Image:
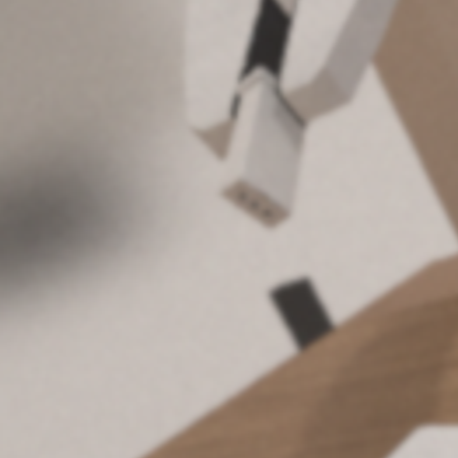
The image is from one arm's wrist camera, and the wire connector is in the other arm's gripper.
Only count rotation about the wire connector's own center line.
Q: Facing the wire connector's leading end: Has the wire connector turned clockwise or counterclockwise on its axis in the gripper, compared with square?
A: Counterclockwise
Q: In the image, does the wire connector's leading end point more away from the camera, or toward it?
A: Toward
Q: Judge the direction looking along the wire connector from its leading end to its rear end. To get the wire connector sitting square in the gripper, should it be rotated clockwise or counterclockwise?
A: Clockwise
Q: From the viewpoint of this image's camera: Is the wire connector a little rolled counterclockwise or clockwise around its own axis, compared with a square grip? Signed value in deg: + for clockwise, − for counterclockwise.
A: -14
